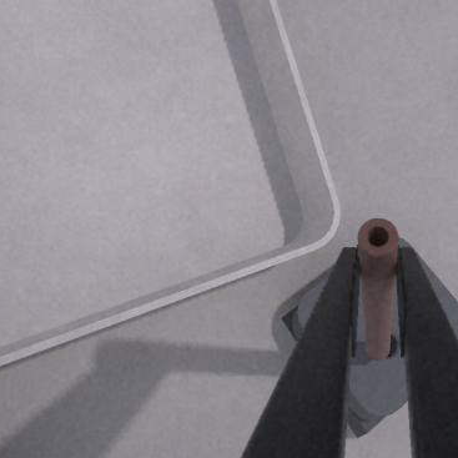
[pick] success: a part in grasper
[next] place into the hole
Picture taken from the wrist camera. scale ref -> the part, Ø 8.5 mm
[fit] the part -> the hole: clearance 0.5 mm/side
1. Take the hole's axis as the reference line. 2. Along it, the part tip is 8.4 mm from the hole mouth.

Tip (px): [378, 348]
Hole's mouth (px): [385, 344]
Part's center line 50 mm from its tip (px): [378, 314]
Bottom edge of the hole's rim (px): [385, 357]
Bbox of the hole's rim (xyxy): [373, 331, 398, 357]
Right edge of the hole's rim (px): [398, 344]
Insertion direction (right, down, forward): [-0.23, 0.45, 0.86]
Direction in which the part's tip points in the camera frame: [0.00, 0.47, 0.89]
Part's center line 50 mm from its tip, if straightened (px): [417, 316]
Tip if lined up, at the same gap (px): [391, 339]
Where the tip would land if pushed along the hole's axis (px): [372, 353]

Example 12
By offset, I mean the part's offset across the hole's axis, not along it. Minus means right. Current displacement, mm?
5.0 mm

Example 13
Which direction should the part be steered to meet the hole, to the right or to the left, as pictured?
It should be steered to the right.

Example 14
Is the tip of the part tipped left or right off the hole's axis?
Right

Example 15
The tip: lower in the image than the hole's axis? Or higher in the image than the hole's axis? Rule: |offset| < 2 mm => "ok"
Lower

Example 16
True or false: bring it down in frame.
False
